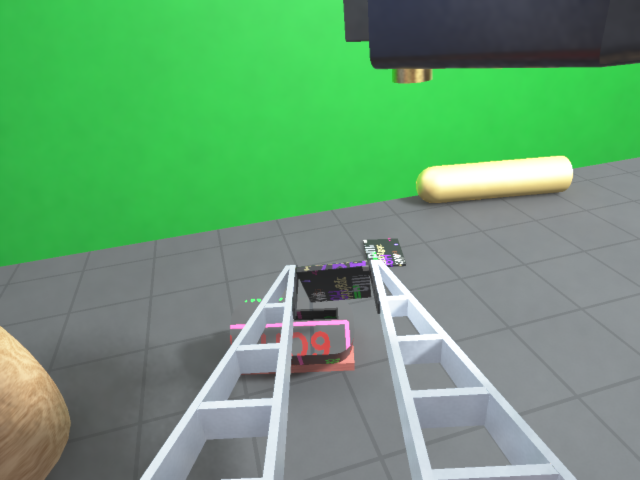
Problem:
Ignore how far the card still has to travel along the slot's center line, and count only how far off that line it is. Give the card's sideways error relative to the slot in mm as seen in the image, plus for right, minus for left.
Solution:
+14.6 mm
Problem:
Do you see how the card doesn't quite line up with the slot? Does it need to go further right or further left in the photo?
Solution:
It needs to go further left.
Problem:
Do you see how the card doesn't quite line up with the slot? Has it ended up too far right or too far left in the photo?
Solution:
It's ended up too far right.
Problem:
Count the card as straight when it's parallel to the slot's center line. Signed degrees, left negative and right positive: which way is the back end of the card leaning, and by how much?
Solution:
-6°
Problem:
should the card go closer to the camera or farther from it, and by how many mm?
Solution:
farther from the camera, 1.1 mm
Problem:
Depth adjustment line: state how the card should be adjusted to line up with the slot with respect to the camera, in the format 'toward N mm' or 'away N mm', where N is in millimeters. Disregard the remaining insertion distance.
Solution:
away 1.1 mm
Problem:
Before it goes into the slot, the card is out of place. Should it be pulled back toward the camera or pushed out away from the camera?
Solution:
Pushed out
